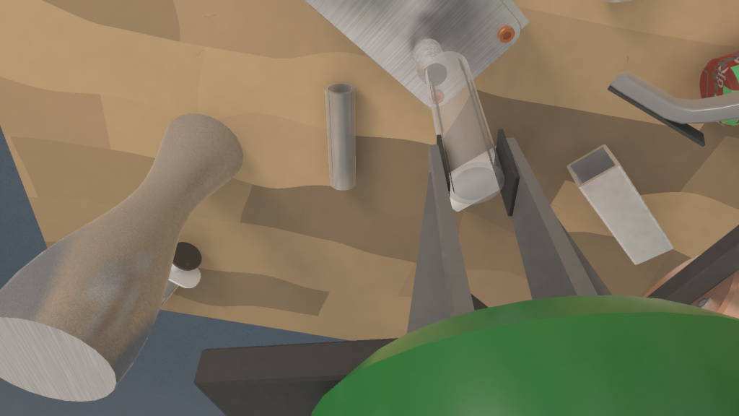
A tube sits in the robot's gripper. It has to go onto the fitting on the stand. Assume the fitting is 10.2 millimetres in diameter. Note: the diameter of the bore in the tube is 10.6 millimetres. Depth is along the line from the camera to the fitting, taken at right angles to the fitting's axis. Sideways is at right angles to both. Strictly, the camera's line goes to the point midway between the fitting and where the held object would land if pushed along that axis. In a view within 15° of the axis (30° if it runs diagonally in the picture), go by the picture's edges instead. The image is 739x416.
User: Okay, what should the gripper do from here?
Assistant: Tilt the tube's rear end 4 degrees right, pivoting on its leading end. Shift the tube 4 mm left. Then guide it straight on.
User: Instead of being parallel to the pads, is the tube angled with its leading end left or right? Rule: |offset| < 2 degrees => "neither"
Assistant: neither
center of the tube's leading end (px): (446, 71)
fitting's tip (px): (434, 74)
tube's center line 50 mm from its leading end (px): (473, 179)
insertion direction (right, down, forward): [-0.06, -0.70, 0.72]
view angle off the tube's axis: 31 degrees
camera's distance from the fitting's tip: 14.8 cm
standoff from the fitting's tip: 1 mm
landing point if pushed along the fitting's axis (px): (446, 69)
